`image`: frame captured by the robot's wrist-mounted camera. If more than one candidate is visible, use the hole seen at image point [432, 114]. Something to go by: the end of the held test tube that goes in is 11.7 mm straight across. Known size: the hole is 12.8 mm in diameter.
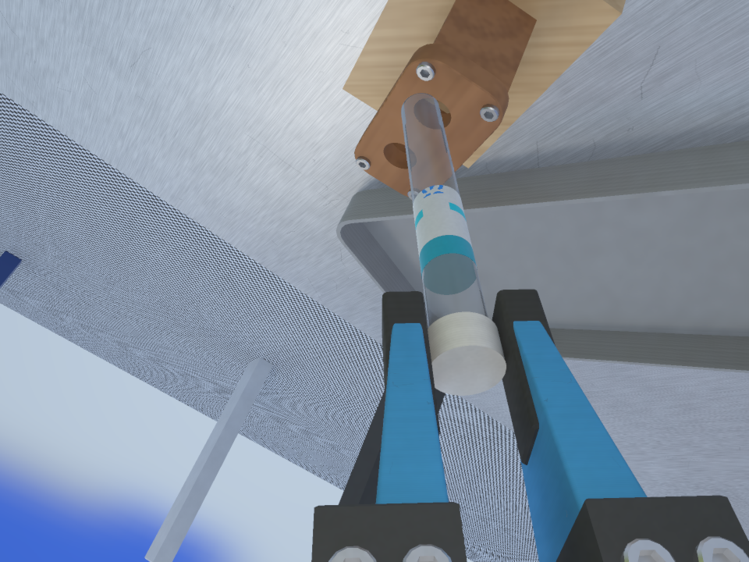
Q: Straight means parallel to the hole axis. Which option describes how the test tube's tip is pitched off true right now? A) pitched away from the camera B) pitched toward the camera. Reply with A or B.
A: A
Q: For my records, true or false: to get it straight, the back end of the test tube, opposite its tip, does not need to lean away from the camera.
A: False
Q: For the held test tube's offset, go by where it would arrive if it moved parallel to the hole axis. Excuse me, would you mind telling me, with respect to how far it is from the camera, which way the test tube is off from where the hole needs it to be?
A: Too near the camera
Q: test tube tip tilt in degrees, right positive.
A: -17
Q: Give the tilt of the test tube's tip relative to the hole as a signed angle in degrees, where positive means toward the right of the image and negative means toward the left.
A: -17°
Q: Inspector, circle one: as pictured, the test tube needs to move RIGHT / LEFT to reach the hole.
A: Right
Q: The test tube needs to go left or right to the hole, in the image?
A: Right
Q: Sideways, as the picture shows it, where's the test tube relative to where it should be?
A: Too far left
